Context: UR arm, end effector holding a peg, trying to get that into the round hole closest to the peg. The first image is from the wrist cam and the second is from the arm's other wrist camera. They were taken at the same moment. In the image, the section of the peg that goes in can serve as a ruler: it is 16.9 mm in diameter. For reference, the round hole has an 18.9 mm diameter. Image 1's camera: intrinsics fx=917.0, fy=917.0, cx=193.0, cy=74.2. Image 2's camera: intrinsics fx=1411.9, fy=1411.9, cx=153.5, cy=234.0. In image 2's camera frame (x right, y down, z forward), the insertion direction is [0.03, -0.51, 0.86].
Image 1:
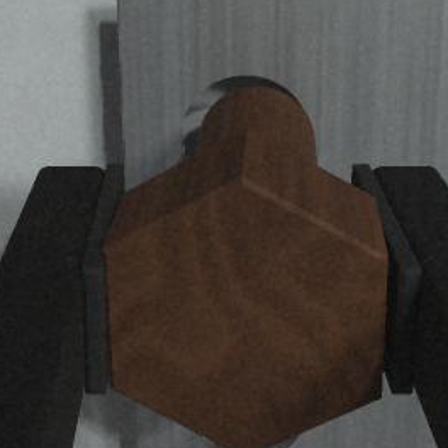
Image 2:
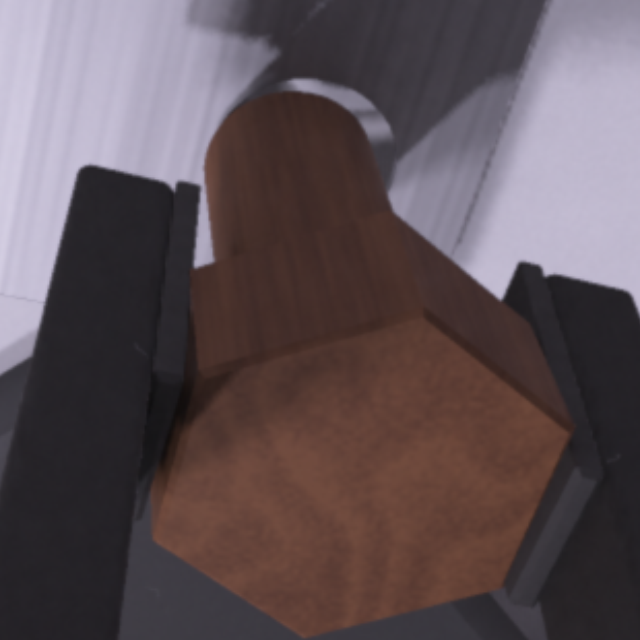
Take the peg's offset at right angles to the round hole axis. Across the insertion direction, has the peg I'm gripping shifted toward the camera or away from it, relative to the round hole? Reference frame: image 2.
It has shifted toward the camera.
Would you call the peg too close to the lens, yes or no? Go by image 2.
Yes
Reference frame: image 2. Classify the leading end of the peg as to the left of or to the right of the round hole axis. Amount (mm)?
1.4 mm left
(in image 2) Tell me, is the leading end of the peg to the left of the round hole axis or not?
yes
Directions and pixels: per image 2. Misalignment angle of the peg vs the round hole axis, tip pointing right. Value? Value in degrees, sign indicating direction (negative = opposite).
-3
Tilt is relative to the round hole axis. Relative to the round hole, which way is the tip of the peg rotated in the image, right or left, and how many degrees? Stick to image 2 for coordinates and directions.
Left, 3 degrees
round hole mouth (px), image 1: (245, 136)
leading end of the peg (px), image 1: (256, 141)
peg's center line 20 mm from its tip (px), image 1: (252, 200)
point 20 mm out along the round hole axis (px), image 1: (247, 192)
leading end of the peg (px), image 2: (288, 167)
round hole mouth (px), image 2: (302, 164)
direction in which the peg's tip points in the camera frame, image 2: [-0.02, -0.51, 0.86]
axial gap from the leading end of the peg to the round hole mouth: 1.6 mm
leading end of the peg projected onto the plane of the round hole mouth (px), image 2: (287, 160)
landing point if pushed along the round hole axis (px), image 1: (256, 137)
